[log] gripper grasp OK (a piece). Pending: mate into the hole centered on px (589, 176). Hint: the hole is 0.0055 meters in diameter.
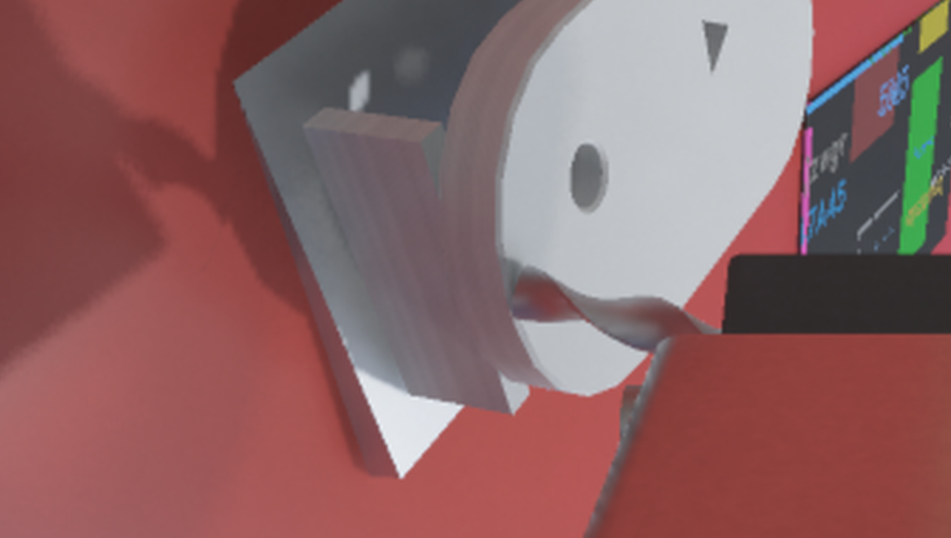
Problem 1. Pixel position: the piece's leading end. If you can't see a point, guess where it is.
[520, 291]
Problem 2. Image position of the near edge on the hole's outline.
[572, 172]
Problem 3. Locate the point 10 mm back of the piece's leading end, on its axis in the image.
[636, 320]
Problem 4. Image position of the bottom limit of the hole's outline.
[585, 208]
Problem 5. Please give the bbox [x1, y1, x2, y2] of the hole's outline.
[572, 143, 606, 208]
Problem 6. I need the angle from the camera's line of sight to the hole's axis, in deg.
60°
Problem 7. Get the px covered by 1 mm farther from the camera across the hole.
6.2
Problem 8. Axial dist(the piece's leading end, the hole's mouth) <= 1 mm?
yes
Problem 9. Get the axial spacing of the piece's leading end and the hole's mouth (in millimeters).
0 mm
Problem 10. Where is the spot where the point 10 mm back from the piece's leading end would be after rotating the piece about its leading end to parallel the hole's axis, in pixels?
[633, 310]
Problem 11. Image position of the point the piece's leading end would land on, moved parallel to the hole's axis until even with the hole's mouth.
[517, 291]
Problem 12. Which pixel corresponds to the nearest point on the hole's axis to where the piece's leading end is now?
[593, 177]
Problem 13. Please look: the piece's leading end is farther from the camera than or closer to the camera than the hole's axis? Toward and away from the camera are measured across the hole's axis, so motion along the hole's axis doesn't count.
closer
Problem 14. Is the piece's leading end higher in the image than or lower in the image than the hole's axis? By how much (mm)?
lower, 10 mm
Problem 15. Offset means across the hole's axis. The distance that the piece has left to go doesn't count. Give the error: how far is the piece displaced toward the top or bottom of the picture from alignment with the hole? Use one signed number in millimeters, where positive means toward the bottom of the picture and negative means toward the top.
+10 mm
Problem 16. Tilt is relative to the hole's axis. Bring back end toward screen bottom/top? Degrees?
Toward screen top, 5°
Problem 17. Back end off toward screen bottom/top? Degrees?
Toward screen bottom, 5°
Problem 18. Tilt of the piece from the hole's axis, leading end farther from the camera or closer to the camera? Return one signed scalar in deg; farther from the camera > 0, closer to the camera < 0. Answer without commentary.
-5
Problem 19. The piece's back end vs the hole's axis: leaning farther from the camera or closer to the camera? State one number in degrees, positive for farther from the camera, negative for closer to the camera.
5
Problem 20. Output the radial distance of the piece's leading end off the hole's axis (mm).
13 mm
